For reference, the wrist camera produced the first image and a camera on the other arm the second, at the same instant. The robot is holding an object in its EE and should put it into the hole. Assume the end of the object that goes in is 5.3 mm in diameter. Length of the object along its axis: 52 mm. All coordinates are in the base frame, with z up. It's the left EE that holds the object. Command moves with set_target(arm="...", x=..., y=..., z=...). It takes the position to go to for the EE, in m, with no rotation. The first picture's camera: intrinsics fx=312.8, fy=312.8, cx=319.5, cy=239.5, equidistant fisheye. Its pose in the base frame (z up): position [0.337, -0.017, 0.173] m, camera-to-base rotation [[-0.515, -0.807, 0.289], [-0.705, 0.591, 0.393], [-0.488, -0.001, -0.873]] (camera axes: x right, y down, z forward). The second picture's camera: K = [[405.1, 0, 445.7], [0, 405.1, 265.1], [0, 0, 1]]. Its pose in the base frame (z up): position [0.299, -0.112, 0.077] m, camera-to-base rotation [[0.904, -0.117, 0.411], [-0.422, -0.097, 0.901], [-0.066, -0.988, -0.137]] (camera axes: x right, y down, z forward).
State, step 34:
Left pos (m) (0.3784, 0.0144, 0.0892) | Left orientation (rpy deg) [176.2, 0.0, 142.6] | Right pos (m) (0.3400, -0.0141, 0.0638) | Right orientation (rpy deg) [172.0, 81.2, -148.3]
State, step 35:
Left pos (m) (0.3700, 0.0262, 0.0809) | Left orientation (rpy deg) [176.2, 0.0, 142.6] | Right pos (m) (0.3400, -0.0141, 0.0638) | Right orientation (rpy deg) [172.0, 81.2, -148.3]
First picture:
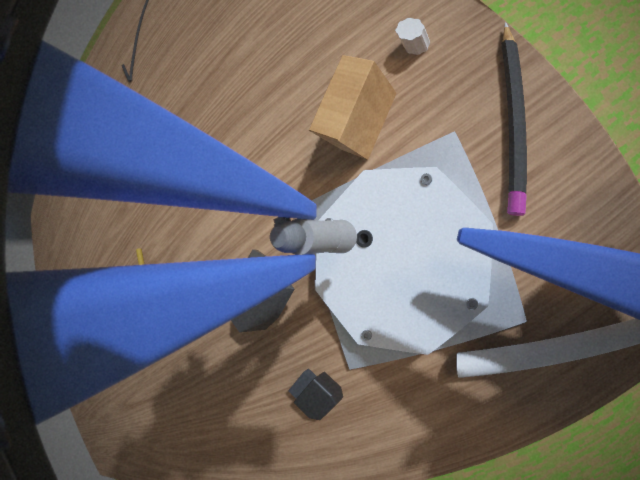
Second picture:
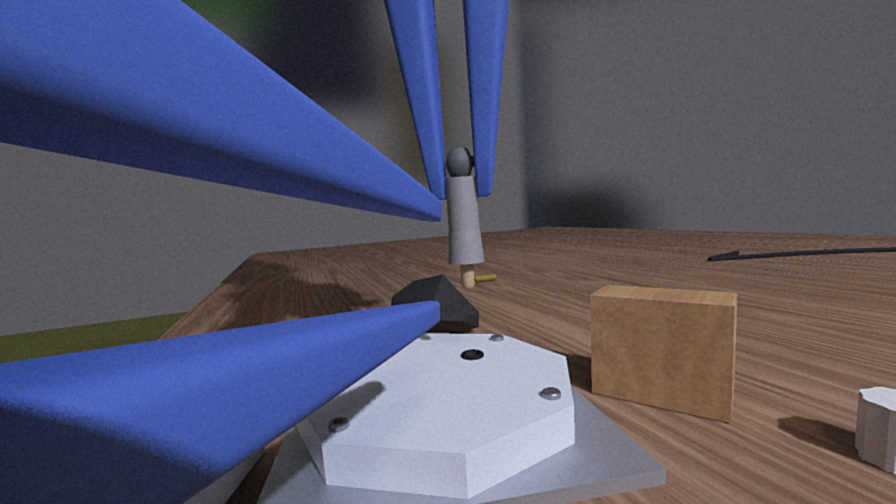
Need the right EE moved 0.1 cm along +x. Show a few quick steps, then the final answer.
Now at (0.3400, -0.0141, 0.0638)
Move by (0.0010, 0.0000, 0.0000)
x: 0.3400 + 0.0010 = 0.3410
y: -0.0141 + 0.0000 = -0.0141
z: 0.0638 + 0.0000 = 0.0638
=> set_target(arm="right", x=0.3410, y=-0.0141, z=0.0638)

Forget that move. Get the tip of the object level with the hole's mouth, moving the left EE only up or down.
set_target(arm="left", x=0.3700, y=0.0262, z=0.0523)

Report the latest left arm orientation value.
[176.2, 0.0, 142.6]

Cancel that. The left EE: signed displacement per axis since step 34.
(-0.0084, 0.0118, -0.0083)
